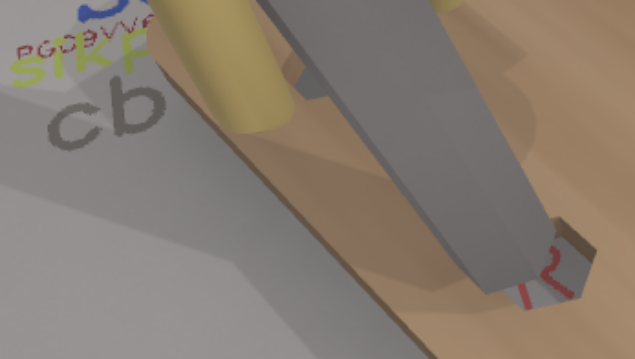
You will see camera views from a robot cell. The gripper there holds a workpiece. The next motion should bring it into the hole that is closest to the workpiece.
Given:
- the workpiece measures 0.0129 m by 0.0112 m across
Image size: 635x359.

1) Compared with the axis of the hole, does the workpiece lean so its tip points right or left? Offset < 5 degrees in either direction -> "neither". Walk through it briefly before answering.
Tip at [505, 246]
30 mm back along its center line: [406, 96]
If it were straight, that would be at [467, 85]
The difference has a component of 62.1 px left
At about 10.57 px/mm, that's 62.1 / 10.57 = 5.9 mm
Its back end leans asin(5.9 / 30) = 11° that way, so its tip points right
=> Right

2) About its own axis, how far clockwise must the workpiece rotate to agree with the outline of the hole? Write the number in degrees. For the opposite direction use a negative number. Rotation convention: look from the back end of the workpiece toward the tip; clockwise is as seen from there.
-1

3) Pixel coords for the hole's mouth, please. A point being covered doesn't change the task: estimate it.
[542, 262]

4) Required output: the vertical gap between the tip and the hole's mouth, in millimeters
5.9 mm

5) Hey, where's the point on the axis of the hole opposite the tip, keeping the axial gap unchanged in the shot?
[537, 238]

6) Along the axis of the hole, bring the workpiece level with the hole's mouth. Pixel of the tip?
[510, 270]
